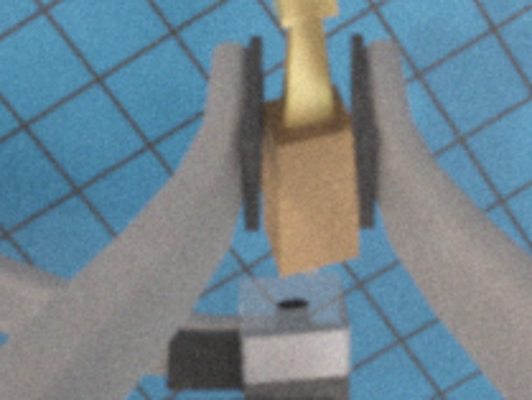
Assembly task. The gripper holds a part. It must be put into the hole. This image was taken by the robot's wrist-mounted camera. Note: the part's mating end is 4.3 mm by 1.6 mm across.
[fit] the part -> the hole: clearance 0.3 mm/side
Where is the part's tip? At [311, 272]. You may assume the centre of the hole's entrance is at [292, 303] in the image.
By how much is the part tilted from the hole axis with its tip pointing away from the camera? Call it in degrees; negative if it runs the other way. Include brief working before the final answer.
Tip at [311, 272]
30 mm back along its center line: [308, 127]
If it were straight, that would be at [308, 87]
The difference has a component of 32.5 px closer to the camera
At about 4.12 px/mm, that's 32.5 / 4.12 = 7.9 mm
Its rear end leans asin(7.9 / 30) = 15° that way, so its tip points farther from the camera
Final answer: +15
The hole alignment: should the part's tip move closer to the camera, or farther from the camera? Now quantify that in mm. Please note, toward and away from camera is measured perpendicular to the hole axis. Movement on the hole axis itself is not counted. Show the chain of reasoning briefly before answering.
Tip at [311, 272], hole at [292, 303]
Gap along the axis ≈ 7.8 mm
Pushed straight in, it lands at [312, 316]
Its miss has a component of 12.7 px closer to the camera
Scale that way ≈ 4.77 px/mm
Offset = 12.7 / 4.77 = 2.7 mm
Final answer: farther, 2.7 mm
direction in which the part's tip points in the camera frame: [0.02, 0.78, 0.63]
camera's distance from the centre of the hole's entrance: 17.0 cm
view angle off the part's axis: 35°
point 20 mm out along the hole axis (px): [289, 189]
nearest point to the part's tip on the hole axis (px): [291, 260]
